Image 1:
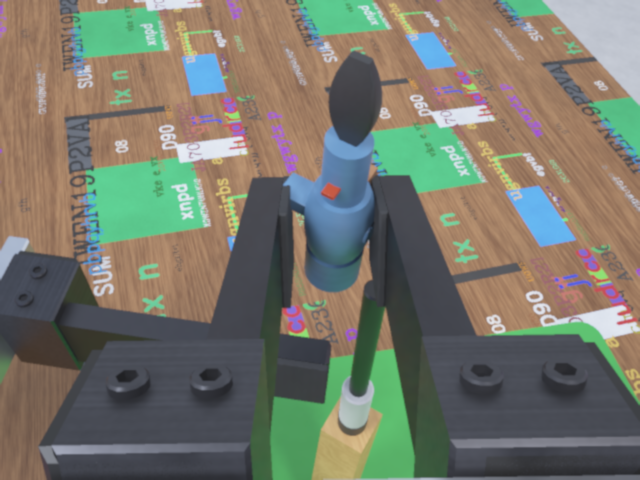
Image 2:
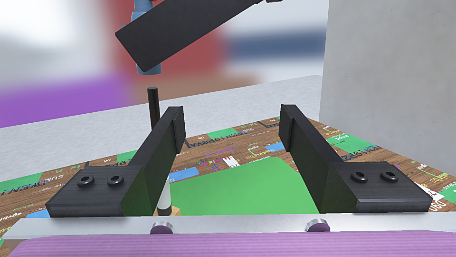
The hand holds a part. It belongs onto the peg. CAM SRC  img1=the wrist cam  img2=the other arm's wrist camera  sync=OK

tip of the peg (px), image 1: (376, 288)
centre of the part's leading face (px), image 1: (331, 269)
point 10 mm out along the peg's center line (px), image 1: (380, 266)
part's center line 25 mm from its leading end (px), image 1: (341, 200)
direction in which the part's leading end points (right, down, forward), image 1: [-0.06, 0.55, 0.83]
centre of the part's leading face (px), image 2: (149, 72)
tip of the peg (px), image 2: (152, 87)
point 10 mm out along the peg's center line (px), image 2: (150, 70)
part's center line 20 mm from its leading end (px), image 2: (146, 31)
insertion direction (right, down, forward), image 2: [-0.04, 0.91, 0.42]
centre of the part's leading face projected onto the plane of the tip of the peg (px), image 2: (151, 93)
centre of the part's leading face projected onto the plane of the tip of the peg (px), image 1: (330, 293)
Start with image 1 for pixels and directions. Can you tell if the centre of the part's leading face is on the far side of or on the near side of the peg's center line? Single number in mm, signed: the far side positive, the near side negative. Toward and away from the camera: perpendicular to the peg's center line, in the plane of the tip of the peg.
-2.7
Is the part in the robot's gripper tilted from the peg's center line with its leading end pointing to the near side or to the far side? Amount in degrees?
0°
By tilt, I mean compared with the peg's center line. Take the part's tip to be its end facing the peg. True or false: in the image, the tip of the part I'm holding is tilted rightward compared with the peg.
False
